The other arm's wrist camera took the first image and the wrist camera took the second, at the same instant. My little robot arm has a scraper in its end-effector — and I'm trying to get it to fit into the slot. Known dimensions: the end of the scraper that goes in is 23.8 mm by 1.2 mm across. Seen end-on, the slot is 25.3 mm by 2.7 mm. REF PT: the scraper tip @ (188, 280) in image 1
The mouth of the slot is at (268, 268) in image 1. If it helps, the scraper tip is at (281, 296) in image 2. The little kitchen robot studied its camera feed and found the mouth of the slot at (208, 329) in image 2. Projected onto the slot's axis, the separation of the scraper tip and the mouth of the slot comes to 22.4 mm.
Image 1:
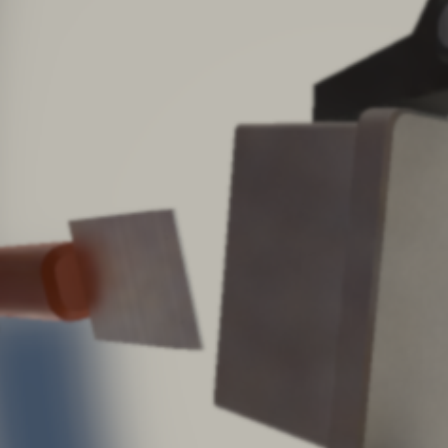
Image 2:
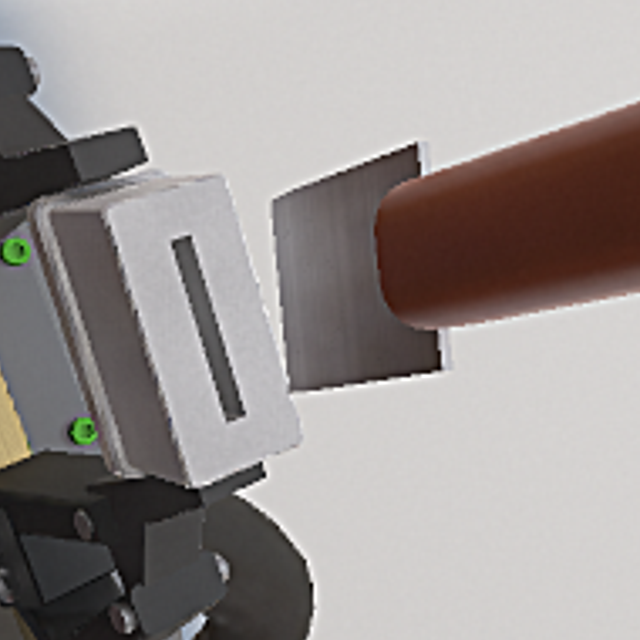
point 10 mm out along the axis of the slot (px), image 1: (226, 260)
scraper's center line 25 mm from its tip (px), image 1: (117, 280)
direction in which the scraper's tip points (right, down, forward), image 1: [0.67, 0.00, -0.75]
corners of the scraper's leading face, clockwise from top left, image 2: (270, 200), (275, 200), (293, 392), (288, 393)
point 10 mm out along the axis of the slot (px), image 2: (237, 332)
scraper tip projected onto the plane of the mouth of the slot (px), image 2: (214, 291)
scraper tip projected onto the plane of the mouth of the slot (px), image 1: (277, 299)
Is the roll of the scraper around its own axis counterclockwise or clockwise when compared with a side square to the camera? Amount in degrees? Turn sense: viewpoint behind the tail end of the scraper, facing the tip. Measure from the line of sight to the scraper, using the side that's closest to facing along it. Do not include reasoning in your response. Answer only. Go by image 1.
14 deg clockwise
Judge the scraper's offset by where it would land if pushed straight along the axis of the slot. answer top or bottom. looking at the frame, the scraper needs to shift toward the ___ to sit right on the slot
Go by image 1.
top
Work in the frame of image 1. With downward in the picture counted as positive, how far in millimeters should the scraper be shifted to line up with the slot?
-4.1 mm
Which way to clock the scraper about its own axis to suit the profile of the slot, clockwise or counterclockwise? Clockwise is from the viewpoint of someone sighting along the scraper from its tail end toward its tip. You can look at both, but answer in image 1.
counterclockwise
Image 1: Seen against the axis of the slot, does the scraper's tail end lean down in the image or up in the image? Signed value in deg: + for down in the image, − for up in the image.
7
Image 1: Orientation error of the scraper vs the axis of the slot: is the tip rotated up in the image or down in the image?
up
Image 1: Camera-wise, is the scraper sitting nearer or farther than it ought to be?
farther
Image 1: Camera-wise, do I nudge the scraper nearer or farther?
nearer
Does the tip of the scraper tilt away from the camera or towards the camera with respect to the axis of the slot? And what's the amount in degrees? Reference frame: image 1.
4 deg towards
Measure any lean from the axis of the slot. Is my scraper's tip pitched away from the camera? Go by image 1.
No.
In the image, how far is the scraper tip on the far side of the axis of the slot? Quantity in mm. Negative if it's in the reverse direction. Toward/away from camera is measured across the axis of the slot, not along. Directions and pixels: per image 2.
0.0
